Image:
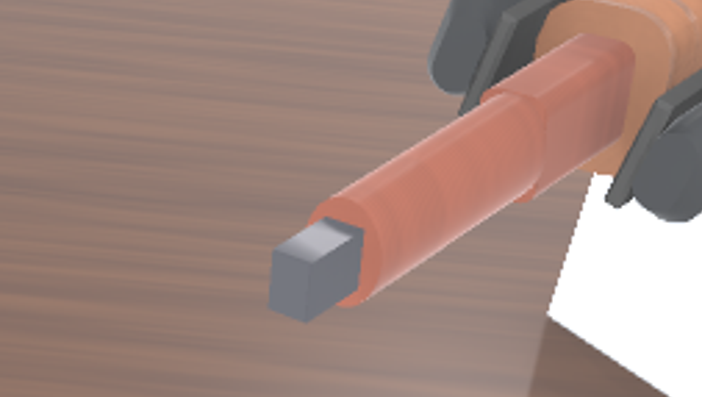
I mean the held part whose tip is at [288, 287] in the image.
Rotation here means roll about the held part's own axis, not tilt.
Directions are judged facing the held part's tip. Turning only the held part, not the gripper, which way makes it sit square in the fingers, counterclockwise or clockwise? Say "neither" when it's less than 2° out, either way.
Clockwise
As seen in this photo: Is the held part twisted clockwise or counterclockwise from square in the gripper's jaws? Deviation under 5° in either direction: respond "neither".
Counterclockwise
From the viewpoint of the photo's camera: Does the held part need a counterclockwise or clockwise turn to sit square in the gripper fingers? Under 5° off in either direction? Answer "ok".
Clockwise
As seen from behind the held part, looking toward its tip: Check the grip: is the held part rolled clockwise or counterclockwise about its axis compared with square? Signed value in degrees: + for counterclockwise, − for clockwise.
-16
